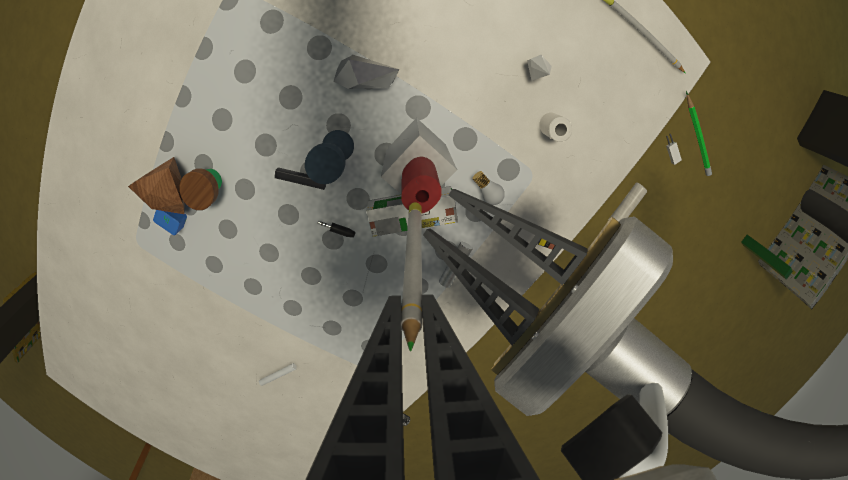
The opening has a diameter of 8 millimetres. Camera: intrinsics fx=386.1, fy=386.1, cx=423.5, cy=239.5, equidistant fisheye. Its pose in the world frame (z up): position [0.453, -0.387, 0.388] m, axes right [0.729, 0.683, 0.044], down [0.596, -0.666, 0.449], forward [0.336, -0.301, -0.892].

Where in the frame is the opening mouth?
(422, 196)
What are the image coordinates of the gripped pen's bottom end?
(415, 207)
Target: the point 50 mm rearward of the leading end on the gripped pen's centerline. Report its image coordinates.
(413, 245)
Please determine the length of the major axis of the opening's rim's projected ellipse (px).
13 px
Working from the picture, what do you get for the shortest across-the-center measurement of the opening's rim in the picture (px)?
12 px
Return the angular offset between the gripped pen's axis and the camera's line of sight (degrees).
21.2 degrees
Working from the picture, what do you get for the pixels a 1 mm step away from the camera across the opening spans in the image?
1.5
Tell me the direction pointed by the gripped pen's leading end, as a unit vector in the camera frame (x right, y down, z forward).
[-0.01, -0.44, 0.90]
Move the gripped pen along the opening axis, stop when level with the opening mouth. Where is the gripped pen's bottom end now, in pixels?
(415, 205)
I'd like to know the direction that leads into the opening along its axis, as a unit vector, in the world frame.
[0.00, 0.00, -1.00]
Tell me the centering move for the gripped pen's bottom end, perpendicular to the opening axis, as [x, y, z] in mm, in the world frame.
[-0.7, 7.3, 0.0]
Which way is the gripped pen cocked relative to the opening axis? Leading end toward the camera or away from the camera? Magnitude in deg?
away, 0.9 degrees
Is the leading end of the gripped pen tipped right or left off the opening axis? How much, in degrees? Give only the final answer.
right, 2.1 degrees
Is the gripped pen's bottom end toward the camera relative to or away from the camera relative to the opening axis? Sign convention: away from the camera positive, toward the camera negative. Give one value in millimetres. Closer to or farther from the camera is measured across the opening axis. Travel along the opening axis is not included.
5
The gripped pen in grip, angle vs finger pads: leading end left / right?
right
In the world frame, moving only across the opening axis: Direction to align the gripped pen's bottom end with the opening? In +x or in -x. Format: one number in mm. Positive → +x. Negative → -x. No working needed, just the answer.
-1
